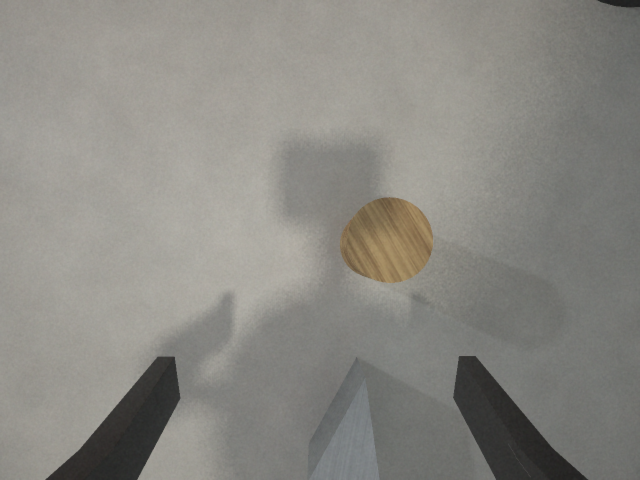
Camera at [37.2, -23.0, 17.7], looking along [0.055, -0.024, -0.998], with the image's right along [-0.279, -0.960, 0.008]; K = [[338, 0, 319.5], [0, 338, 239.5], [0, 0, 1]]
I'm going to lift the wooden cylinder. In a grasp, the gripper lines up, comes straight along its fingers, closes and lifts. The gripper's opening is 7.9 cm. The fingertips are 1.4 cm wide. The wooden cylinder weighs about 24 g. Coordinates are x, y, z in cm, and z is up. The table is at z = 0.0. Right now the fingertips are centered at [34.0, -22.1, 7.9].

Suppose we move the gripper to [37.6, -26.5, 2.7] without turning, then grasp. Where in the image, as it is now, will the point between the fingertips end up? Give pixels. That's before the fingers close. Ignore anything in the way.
[389, 230]

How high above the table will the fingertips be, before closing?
2.7 cm

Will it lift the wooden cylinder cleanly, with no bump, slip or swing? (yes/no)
yes

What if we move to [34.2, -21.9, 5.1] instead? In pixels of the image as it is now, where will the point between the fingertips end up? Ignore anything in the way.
[311, 348]

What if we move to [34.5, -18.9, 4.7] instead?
[231, 360]

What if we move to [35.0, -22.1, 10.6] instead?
[304, 378]

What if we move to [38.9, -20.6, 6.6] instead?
[231, 233]

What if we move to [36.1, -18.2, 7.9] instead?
[165, 346]

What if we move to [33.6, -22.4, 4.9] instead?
[328, 358]
